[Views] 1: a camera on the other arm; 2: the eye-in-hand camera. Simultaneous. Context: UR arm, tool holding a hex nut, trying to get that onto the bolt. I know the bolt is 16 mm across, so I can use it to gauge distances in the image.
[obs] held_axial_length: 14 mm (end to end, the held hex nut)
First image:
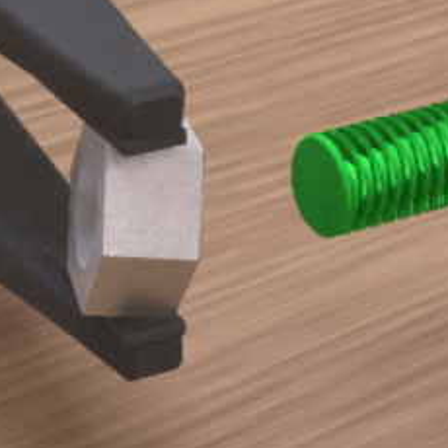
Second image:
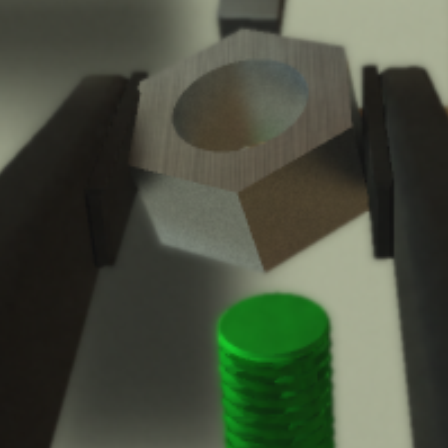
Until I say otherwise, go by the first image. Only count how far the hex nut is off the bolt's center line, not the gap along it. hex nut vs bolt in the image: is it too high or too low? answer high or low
high
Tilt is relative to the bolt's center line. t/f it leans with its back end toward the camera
false
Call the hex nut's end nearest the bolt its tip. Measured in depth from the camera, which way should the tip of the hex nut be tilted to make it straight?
Away from the camera
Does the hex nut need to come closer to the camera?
Yes.
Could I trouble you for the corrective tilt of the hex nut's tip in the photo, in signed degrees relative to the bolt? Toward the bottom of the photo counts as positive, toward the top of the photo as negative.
-17°
